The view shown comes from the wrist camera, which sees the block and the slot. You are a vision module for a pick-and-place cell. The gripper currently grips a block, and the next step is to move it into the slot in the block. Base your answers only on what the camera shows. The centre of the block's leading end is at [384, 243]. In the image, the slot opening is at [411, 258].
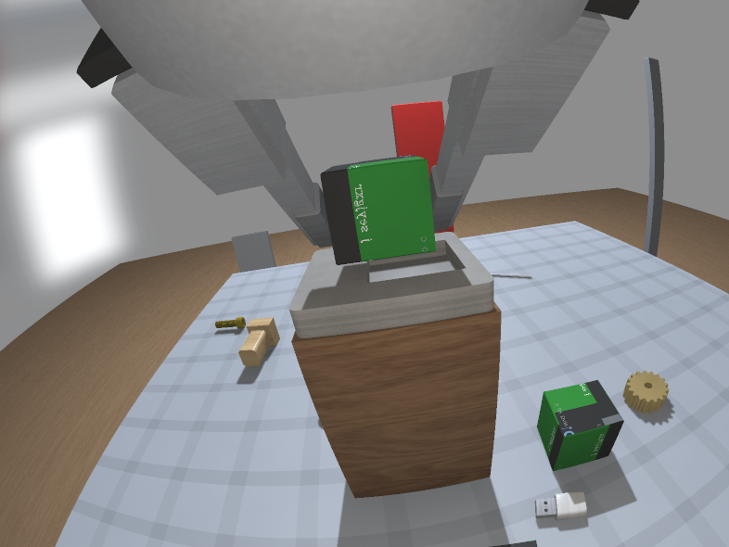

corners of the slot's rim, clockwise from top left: [367, 250], [445, 239], [466, 268], [366, 282]
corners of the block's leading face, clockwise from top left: [344, 238], [420, 227], [434, 251], [338, 265]
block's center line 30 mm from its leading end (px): [375, 181]
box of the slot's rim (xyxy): [366, 239, 466, 282]
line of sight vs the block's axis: 73°
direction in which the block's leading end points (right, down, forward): [0.11, 0.94, 0.33]

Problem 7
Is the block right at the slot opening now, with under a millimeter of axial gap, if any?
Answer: no
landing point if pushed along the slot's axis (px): [387, 265]

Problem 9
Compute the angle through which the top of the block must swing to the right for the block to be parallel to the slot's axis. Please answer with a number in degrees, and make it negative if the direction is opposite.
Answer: 0

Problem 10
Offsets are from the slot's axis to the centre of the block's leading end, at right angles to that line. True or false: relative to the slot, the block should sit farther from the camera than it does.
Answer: True

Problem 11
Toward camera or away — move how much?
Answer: 5.4 mm away from the camera.

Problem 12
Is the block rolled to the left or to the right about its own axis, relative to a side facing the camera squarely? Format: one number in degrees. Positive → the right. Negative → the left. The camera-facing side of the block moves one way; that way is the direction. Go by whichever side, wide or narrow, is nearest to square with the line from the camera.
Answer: 0
